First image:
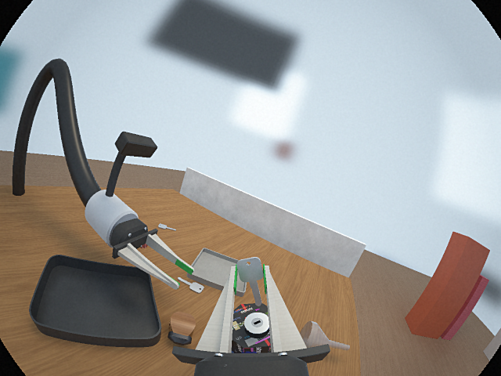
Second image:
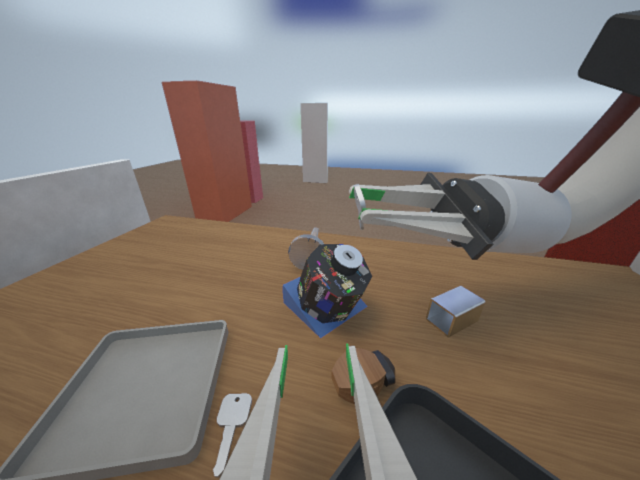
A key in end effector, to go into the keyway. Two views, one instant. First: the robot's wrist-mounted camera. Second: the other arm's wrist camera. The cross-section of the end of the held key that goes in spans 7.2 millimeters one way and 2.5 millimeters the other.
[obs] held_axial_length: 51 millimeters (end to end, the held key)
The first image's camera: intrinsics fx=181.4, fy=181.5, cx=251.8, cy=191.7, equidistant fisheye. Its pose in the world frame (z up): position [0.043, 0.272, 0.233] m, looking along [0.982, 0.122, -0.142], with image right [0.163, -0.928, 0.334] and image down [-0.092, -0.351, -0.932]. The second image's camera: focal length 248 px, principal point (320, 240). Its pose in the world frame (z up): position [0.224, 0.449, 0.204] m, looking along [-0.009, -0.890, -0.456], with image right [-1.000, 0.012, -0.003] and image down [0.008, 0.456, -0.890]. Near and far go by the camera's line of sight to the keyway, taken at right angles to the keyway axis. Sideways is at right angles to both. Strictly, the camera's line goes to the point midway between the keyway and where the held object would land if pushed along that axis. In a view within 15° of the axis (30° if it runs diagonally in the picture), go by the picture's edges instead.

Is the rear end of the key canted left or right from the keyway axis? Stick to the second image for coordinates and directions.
Left

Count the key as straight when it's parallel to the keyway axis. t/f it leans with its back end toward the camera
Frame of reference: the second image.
true

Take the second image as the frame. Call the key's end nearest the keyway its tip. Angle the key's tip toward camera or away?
toward

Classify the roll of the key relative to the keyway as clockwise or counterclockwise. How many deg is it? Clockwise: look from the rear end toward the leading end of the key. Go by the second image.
Can't tell exactly from this view: probably between 43° clockwise and 5° clockwise. I'd look again from closer, or from another side.

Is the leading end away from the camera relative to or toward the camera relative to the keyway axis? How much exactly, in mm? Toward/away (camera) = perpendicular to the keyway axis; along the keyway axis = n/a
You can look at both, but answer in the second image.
1.3 mm away

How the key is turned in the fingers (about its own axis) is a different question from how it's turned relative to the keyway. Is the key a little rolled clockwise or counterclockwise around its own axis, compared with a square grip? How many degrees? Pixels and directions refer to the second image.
Unclear from this view: probably between 22° clockwise and 16° counterclockwise. I'd look again from closer, or from another side.

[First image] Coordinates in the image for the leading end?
(258, 305)

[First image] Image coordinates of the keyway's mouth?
(257, 322)

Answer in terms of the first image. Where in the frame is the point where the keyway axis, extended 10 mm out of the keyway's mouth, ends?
(257, 318)

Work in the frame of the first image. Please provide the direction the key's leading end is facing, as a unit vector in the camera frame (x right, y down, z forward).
[0.21, 0.97, -0.14]

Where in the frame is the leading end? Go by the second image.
(361, 228)

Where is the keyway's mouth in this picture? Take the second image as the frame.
(348, 255)

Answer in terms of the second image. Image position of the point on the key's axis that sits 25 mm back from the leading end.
(360, 212)

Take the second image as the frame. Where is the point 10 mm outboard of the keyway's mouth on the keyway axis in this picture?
(352, 248)

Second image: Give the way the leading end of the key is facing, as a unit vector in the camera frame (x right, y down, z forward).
[0.18, 0.47, 0.87]

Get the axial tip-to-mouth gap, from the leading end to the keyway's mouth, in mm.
36.3

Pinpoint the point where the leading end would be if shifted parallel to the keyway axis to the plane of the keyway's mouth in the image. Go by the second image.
(348, 254)

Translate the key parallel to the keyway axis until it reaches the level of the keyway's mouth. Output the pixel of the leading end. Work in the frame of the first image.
(258, 322)

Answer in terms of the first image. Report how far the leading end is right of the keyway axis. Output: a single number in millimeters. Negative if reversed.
1.5
